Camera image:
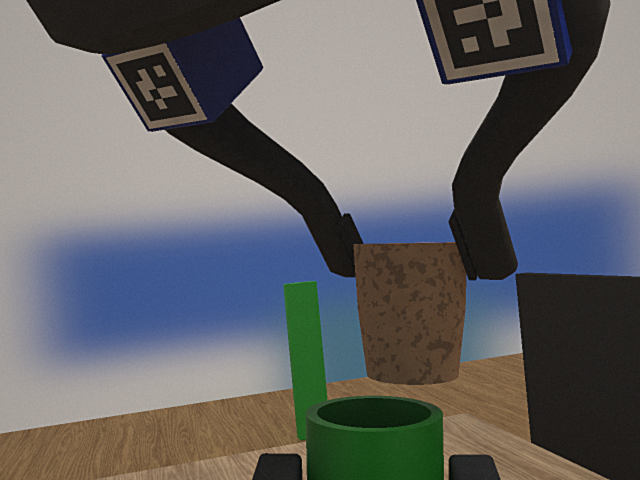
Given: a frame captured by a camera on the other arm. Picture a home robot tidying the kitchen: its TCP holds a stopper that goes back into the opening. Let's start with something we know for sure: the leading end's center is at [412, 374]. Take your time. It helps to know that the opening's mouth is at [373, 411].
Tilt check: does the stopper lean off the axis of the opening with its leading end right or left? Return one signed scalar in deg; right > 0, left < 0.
0.0
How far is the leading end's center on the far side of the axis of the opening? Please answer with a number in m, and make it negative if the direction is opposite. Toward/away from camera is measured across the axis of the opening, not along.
+0.004
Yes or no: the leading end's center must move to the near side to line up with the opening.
Yes
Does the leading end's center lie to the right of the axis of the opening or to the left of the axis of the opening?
Right
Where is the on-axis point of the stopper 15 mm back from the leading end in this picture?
[410, 300]
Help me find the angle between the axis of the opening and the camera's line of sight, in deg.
75.3
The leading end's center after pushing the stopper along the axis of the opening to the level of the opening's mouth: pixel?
[412, 406]
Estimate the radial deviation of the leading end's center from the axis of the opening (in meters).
0.009
